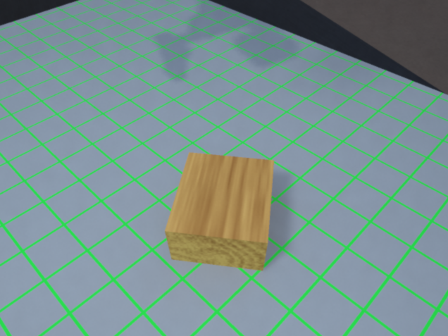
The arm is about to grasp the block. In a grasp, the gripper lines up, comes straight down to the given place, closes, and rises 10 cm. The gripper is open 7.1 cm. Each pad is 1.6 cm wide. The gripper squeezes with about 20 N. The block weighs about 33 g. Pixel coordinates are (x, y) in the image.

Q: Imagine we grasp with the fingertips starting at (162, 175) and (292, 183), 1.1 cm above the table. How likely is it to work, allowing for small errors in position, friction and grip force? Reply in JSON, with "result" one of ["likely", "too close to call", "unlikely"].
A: {"result": "likely"}
